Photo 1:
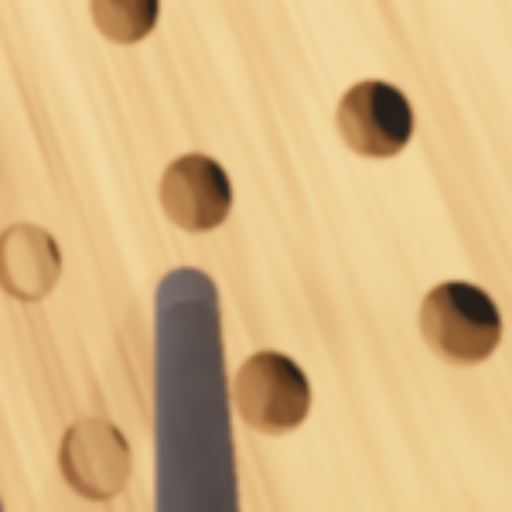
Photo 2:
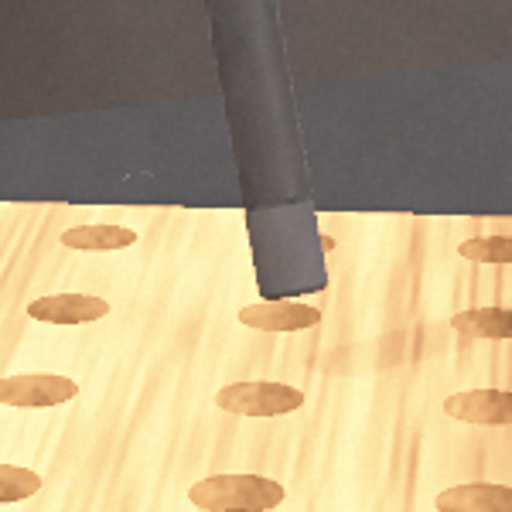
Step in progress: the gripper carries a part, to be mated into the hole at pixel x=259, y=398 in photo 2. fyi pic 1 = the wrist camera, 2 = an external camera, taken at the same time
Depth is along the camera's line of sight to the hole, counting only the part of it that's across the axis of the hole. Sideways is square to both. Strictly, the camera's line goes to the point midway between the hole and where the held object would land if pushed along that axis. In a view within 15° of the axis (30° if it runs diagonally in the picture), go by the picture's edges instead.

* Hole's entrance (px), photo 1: x=195, y=192
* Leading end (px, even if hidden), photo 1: x=186, y=295
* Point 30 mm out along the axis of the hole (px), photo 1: x=133, y=220
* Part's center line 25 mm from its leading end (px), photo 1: x=190, y=369
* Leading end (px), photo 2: x=295, y=295
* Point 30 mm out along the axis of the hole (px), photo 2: x=259, y=190
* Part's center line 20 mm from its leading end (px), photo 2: x=268, y=154
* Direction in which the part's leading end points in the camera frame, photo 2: [0.19, 0.98, 0.11]
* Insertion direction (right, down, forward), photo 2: [0.01, 0.90, 0.43]
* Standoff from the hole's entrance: 10.2 mm
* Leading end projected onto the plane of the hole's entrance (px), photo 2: x=294, y=363
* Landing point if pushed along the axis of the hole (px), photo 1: x=205, y=283
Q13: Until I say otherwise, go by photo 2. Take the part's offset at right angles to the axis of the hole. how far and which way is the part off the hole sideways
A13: 4.9 mm right
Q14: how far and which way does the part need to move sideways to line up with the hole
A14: 4.9 mm left
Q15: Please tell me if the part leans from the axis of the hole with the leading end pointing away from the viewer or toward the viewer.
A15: Toward
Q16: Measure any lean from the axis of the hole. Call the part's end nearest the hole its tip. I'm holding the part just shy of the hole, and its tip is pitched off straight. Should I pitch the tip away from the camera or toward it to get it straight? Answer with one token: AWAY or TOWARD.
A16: AWAY
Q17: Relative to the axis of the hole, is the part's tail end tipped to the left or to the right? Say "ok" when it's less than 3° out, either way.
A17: Left
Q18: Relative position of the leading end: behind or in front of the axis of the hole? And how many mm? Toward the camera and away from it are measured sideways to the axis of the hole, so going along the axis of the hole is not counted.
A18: Behind, 12.9 mm
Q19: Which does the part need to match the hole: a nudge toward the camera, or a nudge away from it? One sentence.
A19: It needs a nudge toward the camera.
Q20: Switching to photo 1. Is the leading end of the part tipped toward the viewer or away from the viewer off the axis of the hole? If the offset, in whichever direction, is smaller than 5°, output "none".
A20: Away
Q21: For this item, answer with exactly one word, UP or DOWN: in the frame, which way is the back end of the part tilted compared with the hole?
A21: DOWN
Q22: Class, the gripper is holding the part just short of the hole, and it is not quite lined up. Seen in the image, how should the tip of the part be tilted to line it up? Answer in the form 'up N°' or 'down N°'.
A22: down 19°
